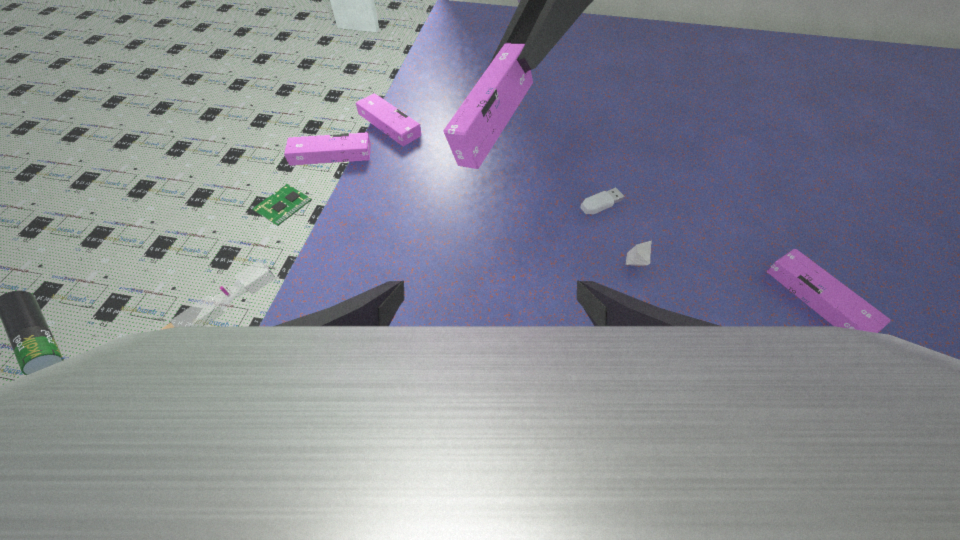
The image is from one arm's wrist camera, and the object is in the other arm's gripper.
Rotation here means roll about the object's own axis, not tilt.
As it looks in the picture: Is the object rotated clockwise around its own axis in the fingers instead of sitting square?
Yes
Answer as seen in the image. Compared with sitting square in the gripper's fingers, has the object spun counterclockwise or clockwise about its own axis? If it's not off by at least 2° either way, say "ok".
Clockwise
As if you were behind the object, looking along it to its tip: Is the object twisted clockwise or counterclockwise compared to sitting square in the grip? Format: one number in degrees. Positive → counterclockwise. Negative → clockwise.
22
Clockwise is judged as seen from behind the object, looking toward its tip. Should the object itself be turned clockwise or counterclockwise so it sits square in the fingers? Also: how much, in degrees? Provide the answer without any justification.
Clockwise, 22°
